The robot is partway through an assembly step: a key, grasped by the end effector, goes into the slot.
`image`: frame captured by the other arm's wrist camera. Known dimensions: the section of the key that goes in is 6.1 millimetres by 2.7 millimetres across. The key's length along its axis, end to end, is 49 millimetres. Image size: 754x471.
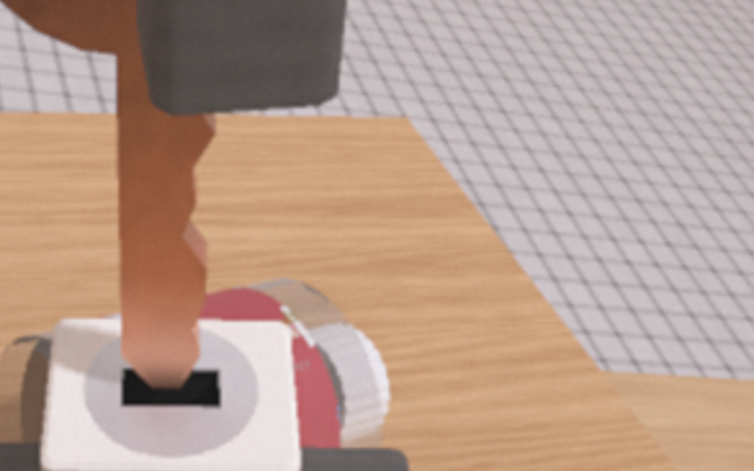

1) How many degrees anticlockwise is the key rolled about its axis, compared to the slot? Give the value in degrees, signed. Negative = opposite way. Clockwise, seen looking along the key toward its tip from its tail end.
0
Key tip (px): [166, 373]
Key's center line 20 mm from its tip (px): [168, 142]
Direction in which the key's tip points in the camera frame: [0.01, 0.80, 0.60]
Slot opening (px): [170, 387]
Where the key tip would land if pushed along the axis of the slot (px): [166, 375]
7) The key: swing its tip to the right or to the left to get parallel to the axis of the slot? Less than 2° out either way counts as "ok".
ok
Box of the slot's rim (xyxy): [120, 368, 221, 408]
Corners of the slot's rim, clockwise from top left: [122, 368], [220, 369], [221, 408], [120, 406]
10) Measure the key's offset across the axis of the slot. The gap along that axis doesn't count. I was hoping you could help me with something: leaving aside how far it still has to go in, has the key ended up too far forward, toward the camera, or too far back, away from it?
back
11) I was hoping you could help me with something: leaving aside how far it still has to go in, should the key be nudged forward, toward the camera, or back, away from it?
forward
